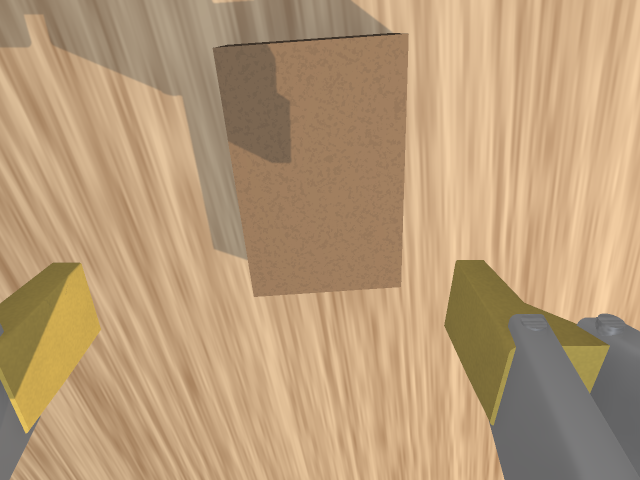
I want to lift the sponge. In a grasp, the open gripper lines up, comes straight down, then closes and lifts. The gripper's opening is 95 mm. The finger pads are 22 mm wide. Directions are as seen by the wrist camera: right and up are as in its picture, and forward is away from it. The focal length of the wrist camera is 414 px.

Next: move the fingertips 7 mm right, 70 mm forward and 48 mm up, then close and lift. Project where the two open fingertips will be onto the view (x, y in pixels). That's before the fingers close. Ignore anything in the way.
(197, 163) and (415, 163)

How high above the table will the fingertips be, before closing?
12 mm

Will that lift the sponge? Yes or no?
Yes

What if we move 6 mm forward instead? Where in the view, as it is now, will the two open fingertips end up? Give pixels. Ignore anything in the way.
(103, 295) and (443, 292)

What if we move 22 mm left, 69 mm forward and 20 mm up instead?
(129, 229) and (350, 228)

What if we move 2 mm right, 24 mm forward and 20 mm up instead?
(140, 224) and (433, 223)

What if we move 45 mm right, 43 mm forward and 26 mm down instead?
(279, 352) and (534, 349)
